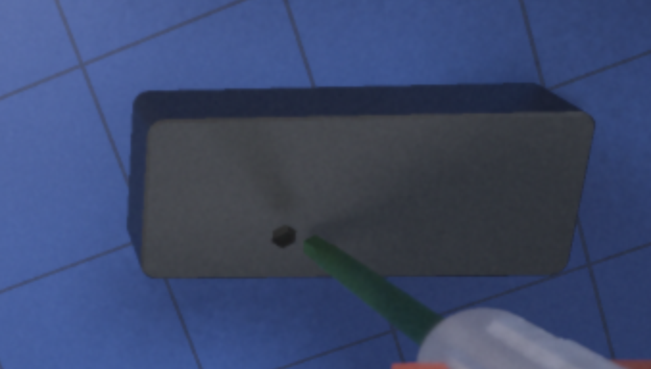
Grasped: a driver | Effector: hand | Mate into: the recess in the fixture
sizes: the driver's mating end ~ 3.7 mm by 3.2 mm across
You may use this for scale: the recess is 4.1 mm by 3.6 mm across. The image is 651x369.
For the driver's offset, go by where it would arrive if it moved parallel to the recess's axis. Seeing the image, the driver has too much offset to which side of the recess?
The right
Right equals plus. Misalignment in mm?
2.2 mm
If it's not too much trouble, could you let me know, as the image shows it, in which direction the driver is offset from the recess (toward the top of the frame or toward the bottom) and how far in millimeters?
Toward the top of the frame, 1.9 mm
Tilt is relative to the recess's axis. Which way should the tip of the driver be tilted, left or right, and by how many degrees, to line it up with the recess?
Left, 7 degrees
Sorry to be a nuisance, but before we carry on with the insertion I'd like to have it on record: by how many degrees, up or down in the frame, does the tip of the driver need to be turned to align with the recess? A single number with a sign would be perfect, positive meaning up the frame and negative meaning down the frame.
+15°
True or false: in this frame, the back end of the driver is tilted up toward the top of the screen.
True
